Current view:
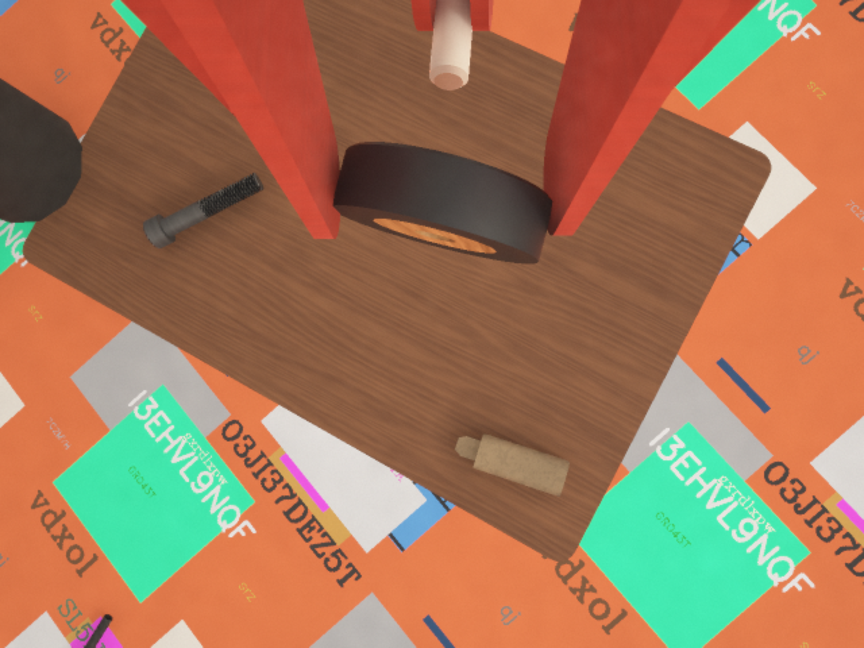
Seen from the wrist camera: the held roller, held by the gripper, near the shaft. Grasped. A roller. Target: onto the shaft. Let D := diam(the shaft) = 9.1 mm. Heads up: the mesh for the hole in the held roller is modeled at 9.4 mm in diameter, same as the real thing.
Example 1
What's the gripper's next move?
Swing the roller's tail end 10 degrees to the right and 16 degrees toward the viewer, pivoting on its leading end. Move the roller 2.2 mm to the left and 3.1 mm away from the viewer. Then guide it straight on.
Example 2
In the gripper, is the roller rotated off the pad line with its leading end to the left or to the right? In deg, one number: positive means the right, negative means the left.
15
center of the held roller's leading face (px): (450, 177)
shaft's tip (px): (448, 81)
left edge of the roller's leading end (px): (347, 151)
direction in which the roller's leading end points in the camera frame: [0.25, -0.97, -0.02]
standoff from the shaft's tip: 25.7 mm
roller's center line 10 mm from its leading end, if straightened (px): (446, 220)
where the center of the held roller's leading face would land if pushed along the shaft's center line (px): (458, 74)
